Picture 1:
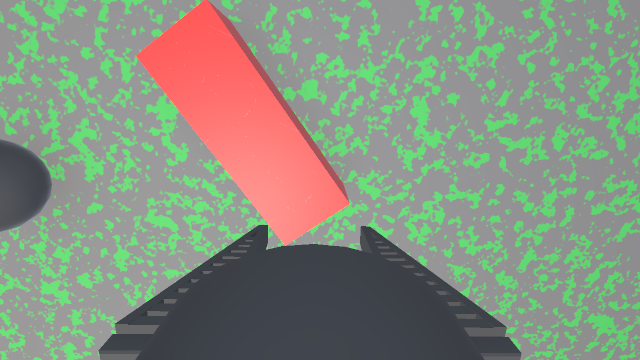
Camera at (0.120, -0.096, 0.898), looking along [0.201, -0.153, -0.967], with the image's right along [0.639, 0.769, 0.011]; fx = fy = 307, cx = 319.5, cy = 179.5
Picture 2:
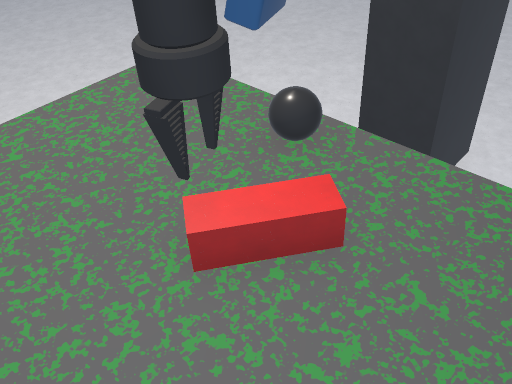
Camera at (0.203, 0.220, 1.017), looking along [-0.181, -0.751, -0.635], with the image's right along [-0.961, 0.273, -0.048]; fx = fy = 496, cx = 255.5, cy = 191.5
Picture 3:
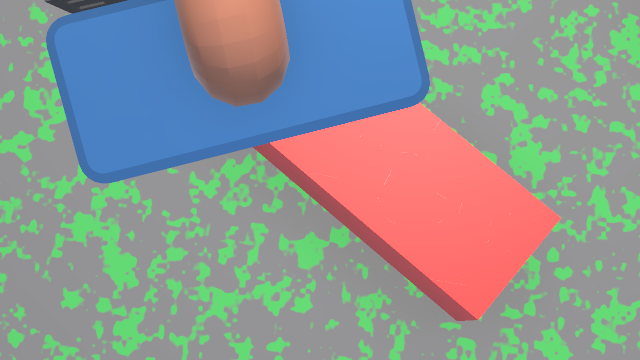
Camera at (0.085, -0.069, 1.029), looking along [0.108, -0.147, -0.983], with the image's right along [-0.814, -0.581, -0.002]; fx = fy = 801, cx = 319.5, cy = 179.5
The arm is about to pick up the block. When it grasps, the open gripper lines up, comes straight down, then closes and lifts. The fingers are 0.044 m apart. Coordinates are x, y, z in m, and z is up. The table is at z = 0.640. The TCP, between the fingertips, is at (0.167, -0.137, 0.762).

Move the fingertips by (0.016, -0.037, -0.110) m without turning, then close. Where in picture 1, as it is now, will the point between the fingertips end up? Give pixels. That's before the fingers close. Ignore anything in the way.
(293, 218)

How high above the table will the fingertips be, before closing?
0.012 m

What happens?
It slips out as the fingers close.

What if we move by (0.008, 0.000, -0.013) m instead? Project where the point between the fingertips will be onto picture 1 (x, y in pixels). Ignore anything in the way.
(323, 234)

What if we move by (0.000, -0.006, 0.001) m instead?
(305, 241)

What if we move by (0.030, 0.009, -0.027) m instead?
(359, 242)

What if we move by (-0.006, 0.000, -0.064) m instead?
(308, 187)
